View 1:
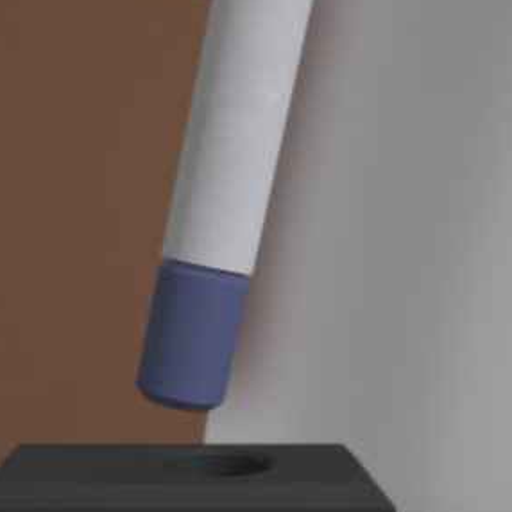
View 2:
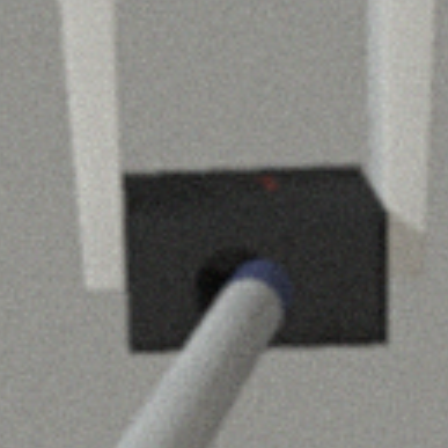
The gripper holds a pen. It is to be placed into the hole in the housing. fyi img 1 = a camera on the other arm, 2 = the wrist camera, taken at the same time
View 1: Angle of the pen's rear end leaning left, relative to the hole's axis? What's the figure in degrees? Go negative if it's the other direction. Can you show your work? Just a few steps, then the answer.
Leading end at (177, 403)
30 mm back along its center line: (251, 52)
If it were straight, that would be at (176, 44)
The difference has a component of 74.2 px right
At about 12.12 px/mm, that's 74.2 / 12.12 = 6.1 mm
Its rear end leans asin(6.1 / 30) = 12° that way, so its leading end points left
So: -12
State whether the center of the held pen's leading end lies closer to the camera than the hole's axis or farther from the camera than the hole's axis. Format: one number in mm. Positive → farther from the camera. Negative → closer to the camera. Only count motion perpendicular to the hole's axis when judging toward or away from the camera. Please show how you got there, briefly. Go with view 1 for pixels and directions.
View 1: leading end at (177, 403), hole at (215, 461)
View 2: leading end at (263, 288), hole at (234, 288)
Let g be the gap along the axis, d the offset away from view 1's camera, and s the offset to the right in view 1
s ≈ -3.5 mm
In view 1 it looks 5.1 mm out along the axis: 0.97 g + 0.24 d = 5.1
In view 2 it looks 1.0 mm out along the axis: 0.23 g + 0.95 d - 0.21 s = 1.0
Solving: g = 5.5 mm, d = -1.1 mm
So: -1.1
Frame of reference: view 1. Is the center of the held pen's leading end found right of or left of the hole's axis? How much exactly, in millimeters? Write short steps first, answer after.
Leading end at (177, 403), hole at (215, 461)
Gap along the axis ≈ 5.5 mm
Pushed straight in, it lands at (177, 464)
Its miss has a component of 38.6 px left
Scale that way ≈ 11.07 px/mm
Offset = 38.6 / 11.07 = 3.5 mm
So: left, 3.5 mm
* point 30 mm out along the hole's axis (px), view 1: (218, 116)
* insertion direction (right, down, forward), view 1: [0.00, 0.98, 0.19]
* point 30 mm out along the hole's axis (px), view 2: (247, 344)
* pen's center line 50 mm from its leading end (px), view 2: (199, 390)
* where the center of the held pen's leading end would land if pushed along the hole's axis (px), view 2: (260, 279)
